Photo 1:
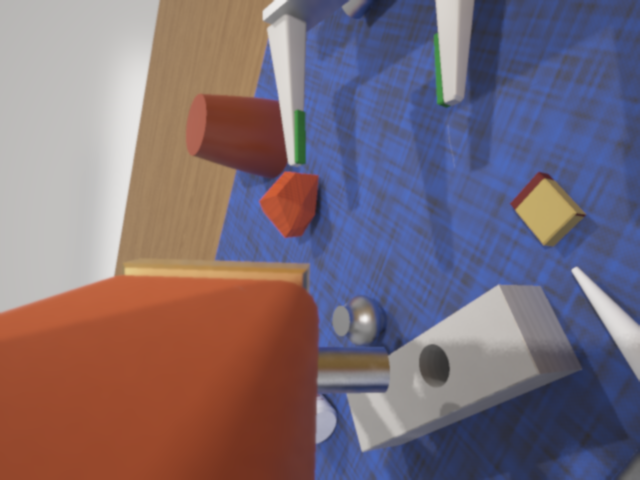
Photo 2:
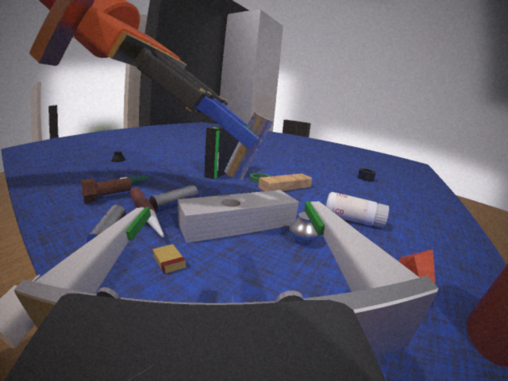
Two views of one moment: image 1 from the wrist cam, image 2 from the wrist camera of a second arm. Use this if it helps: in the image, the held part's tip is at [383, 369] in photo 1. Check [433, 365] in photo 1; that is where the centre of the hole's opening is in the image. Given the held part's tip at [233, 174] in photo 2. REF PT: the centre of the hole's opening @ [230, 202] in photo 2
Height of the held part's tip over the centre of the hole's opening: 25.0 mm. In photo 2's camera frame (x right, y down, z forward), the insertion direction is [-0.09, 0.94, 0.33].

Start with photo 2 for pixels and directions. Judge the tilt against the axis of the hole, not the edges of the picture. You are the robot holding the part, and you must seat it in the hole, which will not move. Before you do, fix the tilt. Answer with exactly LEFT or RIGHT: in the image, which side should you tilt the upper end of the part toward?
LEFT
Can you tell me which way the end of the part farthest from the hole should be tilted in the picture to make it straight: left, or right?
Left
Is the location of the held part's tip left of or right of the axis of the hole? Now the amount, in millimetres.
Right, 1.0 mm
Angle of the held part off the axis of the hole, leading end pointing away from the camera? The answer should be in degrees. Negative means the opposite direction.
2
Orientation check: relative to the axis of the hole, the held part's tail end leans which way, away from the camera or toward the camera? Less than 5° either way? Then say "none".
none
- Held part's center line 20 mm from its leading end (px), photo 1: [330, 370]
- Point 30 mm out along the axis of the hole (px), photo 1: [374, 371]
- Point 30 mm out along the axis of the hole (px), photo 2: [232, 168]
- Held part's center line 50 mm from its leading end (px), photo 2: [262, 119]
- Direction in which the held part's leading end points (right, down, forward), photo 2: [-0.46, 0.83, 0.30]
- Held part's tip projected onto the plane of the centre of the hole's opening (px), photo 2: [231, 202]
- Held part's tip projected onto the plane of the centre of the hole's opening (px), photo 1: [432, 365]
